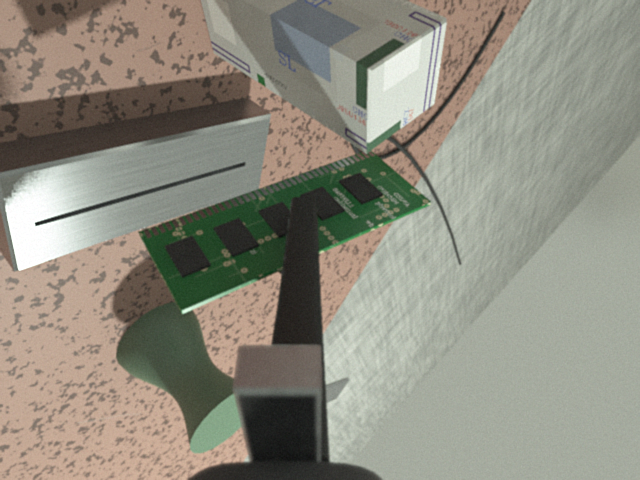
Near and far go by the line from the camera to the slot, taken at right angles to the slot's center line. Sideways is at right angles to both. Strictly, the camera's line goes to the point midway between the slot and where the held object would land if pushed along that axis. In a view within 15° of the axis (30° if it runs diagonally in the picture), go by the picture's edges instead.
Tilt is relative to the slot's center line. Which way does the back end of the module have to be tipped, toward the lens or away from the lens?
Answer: Away from the lens

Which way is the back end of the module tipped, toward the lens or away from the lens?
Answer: Toward the lens

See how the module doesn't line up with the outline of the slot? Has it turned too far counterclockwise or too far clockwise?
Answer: counterclockwise

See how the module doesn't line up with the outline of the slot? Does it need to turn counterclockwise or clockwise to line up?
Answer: clockwise

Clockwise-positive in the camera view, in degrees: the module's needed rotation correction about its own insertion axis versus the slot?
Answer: 12°

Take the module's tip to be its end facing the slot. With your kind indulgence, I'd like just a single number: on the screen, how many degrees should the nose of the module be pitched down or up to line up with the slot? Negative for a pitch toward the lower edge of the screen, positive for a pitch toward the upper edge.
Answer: -8°

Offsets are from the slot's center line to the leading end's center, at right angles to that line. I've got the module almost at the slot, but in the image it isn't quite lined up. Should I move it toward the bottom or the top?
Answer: bottom

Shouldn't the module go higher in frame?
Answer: No
